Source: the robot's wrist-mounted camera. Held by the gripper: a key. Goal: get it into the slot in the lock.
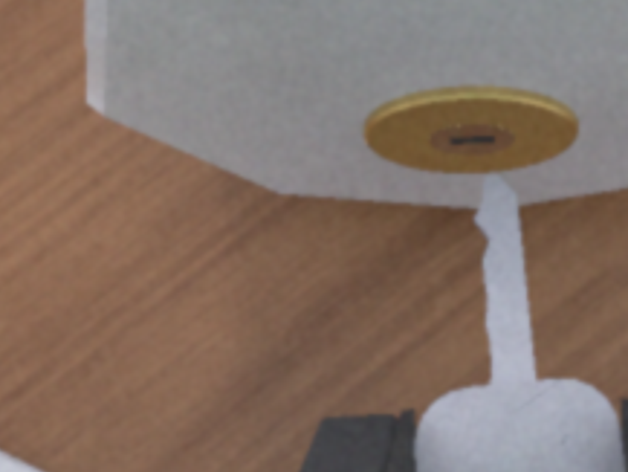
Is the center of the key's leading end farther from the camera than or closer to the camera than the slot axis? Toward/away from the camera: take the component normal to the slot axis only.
Closer

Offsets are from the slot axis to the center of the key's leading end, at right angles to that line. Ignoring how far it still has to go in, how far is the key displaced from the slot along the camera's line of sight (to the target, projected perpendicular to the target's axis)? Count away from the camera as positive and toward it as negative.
-6.7 mm

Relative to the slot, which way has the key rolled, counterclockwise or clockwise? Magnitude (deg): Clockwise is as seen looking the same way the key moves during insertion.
Hard to tell from this view: somewhere between 18.0 deg clockwise and 12.0 deg counterclockwise. I'd look again from closer, or from another side.

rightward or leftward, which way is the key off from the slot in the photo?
rightward

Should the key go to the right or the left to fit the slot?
It should go to the left.

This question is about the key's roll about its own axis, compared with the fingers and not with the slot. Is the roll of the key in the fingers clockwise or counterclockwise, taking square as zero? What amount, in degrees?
Can't tell exactly from this view: probably between 17.0 deg clockwise and 13.0 deg counterclockwise. I'd look again from closer, or from another side.

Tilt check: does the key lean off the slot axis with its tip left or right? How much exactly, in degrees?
2.8 deg left

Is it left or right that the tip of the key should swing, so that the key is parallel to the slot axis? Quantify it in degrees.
2.8 deg right

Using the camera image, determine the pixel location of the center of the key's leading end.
(491, 178)

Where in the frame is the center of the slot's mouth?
(472, 139)

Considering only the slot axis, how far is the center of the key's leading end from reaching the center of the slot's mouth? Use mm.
7.9 mm

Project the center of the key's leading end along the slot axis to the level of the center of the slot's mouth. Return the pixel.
(488, 121)
